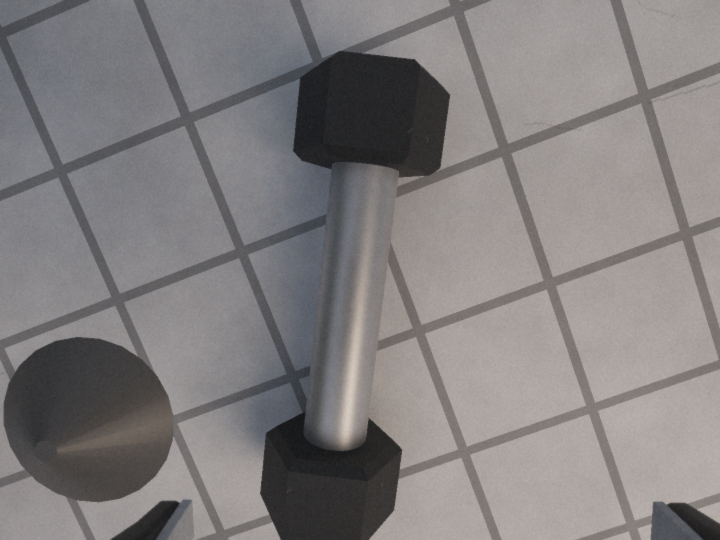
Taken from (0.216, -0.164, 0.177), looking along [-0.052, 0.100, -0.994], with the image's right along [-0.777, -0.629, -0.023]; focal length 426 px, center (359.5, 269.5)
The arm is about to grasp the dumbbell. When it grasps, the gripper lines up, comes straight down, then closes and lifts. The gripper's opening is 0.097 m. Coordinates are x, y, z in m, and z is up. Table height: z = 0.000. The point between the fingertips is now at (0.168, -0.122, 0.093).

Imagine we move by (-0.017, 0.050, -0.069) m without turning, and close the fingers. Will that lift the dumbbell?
No

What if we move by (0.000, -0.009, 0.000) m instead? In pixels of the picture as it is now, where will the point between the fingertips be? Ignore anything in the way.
(446, 488)

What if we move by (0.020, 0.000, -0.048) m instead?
(355, 379)
